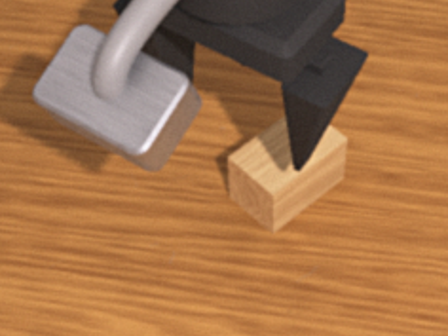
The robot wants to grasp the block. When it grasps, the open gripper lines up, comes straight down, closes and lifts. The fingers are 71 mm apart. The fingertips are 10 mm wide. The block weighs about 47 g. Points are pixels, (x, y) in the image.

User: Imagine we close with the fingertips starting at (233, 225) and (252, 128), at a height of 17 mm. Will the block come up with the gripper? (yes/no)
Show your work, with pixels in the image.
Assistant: Way in: clear.
The fingers overlap it by 21 mm from their tips.
They meet a corner or a slope.
That's too steep for friction to hold.
Answer: no
